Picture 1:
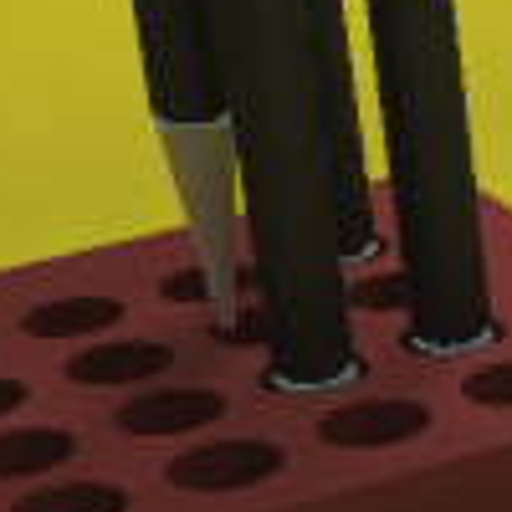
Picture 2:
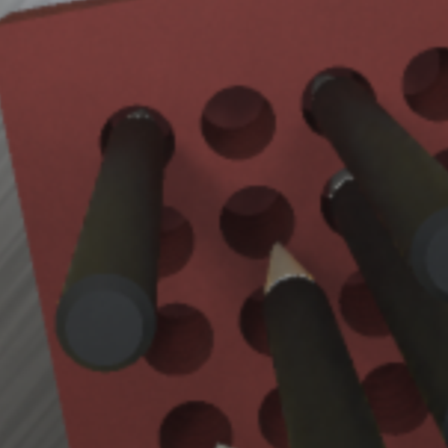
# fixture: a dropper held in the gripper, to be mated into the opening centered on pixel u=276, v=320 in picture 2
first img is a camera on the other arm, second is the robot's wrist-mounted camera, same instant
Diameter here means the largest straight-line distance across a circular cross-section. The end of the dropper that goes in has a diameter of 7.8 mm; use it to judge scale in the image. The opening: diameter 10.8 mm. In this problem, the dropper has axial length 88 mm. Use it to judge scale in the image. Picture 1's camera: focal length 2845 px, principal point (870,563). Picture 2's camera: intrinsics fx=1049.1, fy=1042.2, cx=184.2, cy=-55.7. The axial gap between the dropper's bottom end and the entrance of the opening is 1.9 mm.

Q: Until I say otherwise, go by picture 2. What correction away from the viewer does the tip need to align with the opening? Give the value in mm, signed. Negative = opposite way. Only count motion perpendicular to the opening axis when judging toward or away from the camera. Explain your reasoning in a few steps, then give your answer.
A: Picture 2: tip at (278,249), opening at (276,320)
Picture 1: tip at (228,324), opening at (119,362)
Let g be the gap along the axis, d the offset away from picture 2's camera, and s the offset to the right in picture 2
s ≈ 2.8 mm
In picture 2 it looks -9.2 mm out along the axis: 0.38 g + 0.92 d - 0.02 s = -9.2
In picture 1 it looks 2.0 mm out along the axis: 0.93 g - 0.12 d - 0.36 s = 2.0
Solving: g = 1.9 mm, d = -10.7 mm
Answer: 10.7
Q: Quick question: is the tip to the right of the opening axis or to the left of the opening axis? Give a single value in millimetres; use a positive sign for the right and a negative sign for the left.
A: 2.8
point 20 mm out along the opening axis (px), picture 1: (83,169)
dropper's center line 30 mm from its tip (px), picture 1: (181,30)
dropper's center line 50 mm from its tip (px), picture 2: (328,419)
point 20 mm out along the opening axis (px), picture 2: (291,383)
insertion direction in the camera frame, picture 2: [0.00, -0.04, 1.00]
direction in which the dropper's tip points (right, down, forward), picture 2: [-0.01, -0.03, 1.00]
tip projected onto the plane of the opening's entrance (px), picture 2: (276,244)
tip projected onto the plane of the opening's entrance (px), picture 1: (231,341)
